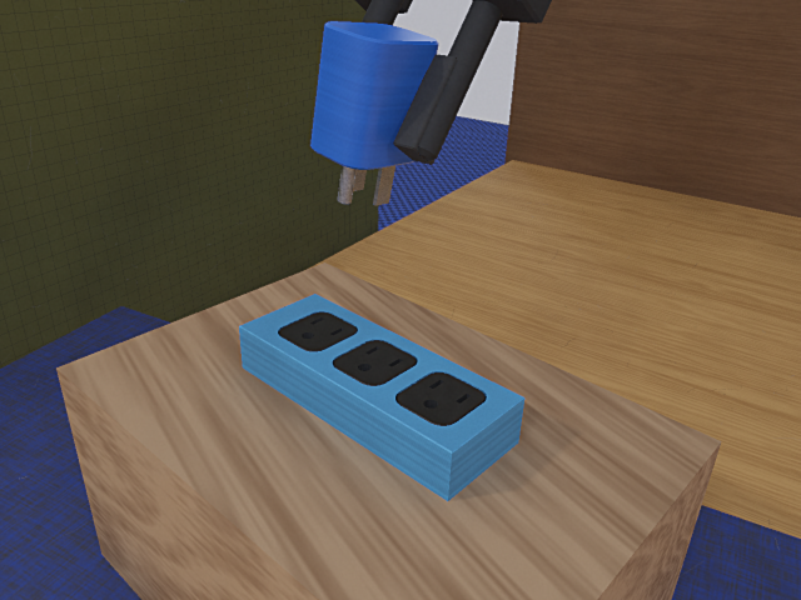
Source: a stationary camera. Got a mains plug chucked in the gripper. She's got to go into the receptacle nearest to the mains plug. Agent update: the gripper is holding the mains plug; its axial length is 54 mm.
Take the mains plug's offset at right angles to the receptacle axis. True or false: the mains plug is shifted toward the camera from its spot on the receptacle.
True

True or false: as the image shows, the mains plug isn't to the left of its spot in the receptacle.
False

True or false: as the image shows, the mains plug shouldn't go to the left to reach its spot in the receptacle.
True

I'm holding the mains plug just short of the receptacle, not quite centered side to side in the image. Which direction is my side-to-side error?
Leftward.

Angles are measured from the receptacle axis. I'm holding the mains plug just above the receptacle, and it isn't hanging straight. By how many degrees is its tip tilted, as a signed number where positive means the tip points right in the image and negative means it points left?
-8°

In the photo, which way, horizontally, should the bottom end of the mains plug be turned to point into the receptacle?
Right
